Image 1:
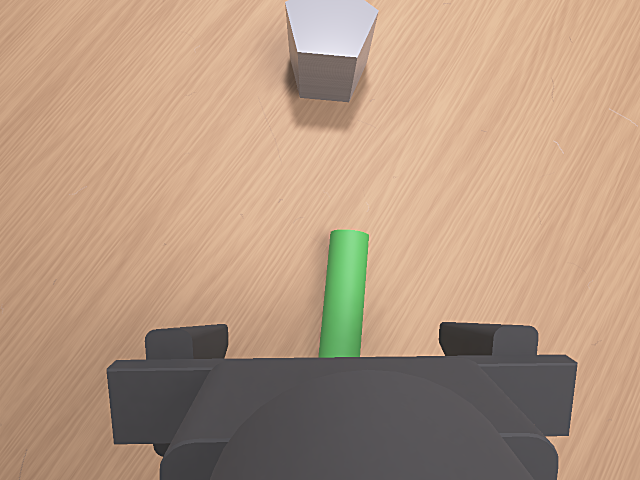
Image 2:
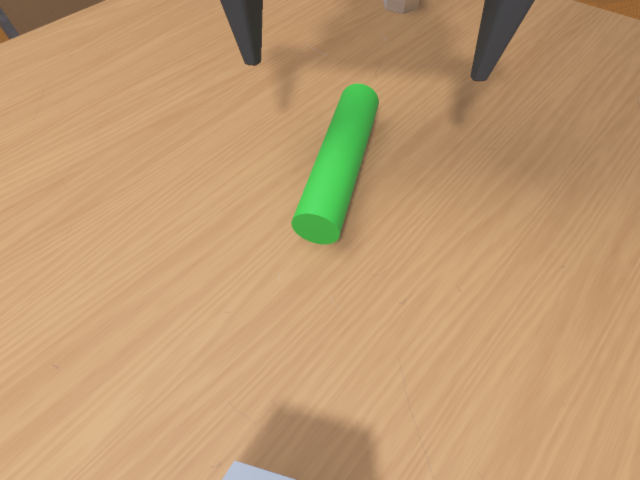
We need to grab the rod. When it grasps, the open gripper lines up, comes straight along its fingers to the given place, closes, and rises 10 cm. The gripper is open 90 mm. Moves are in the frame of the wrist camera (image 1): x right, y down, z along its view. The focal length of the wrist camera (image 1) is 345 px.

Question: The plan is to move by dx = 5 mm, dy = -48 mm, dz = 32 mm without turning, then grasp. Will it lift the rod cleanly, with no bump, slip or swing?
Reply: No

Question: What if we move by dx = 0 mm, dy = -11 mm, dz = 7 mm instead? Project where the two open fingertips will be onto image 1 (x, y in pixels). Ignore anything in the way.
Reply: (232, 306) and (433, 304)

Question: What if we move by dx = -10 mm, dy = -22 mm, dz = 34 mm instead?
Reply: (225, 274) and (397, 273)
